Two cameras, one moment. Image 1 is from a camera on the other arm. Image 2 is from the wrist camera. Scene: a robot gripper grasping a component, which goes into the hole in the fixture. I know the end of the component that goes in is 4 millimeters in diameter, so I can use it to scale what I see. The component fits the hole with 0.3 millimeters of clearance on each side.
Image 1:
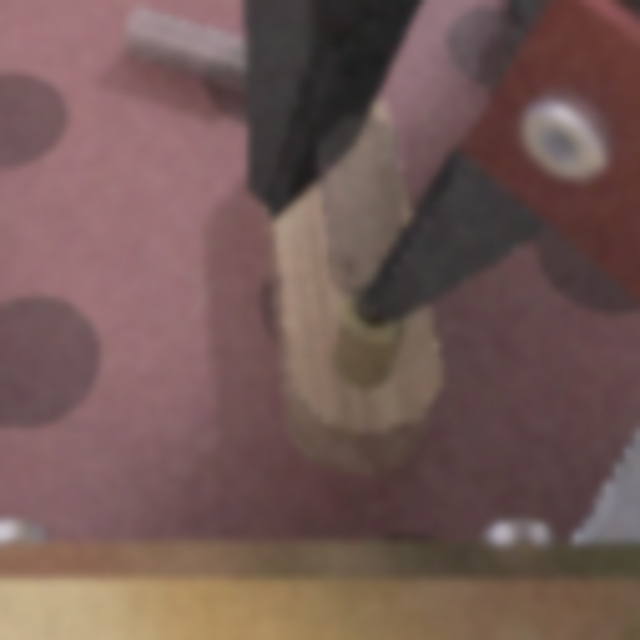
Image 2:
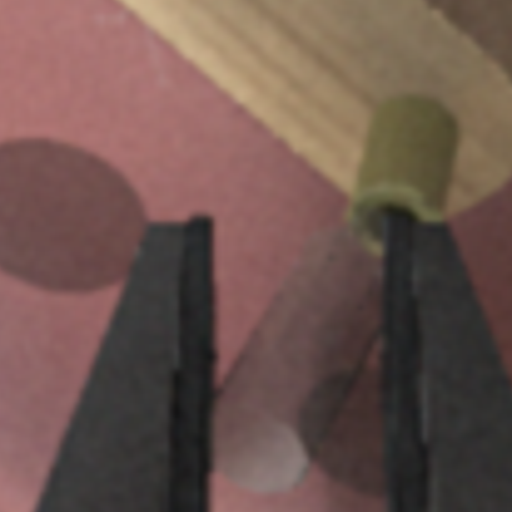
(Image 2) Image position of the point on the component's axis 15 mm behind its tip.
(311, 344)

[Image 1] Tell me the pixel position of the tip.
(368, 301)

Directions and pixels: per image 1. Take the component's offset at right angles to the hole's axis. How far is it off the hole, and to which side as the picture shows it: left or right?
1 mm to the left

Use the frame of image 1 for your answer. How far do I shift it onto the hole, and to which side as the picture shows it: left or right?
1 mm to the right

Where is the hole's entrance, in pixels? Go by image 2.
(393, 225)

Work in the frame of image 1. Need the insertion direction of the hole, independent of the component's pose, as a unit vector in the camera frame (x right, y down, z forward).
[-0.04, 0.66, 0.75]

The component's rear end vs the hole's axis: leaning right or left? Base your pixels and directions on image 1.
left

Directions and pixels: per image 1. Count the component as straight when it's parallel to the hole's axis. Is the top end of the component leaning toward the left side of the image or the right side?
Left side

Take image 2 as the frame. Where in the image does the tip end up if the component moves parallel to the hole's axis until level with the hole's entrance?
(377, 223)

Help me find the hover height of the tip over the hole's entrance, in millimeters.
1 mm

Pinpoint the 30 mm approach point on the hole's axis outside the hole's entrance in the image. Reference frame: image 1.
(410, 160)

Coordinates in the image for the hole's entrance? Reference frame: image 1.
(375, 311)

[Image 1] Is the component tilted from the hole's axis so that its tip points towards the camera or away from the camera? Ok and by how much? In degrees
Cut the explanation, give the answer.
towards, 5°

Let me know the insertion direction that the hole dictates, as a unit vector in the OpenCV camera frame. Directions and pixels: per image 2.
[0.17, -0.66, 0.73]

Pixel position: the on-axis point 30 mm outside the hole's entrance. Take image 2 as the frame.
(333, 493)

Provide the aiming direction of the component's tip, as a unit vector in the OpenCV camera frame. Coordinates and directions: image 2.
[0.35, -0.63, 0.70]

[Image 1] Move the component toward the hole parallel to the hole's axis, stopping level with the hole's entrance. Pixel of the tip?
(367, 304)

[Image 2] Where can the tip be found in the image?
(377, 227)

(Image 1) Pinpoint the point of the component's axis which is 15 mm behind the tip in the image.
(362, 219)
